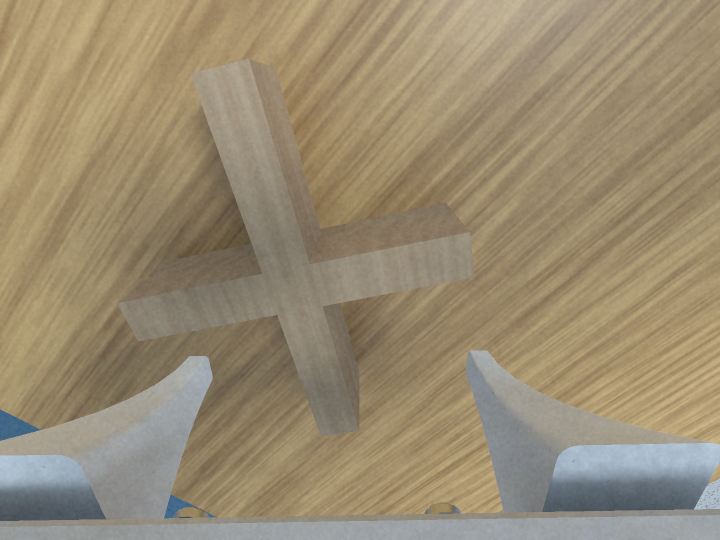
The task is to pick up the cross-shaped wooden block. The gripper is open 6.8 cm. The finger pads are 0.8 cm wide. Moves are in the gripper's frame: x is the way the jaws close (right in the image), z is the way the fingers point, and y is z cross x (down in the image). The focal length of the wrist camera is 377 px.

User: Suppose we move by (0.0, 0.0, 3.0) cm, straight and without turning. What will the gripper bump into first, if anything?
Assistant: The cross-shaped wooden block

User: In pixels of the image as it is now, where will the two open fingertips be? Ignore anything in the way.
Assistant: (242, 309) and (443, 305)

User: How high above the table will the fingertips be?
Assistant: 2.3 cm

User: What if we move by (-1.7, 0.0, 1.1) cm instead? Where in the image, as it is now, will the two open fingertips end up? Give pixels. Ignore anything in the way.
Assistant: (164, 343) and (397, 338)

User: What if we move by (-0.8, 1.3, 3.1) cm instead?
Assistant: (227, 340) and (418, 336)

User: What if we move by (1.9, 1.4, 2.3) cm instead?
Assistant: (300, 354) and (502, 350)

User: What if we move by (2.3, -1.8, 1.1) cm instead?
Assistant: (298, 286) and (548, 280)
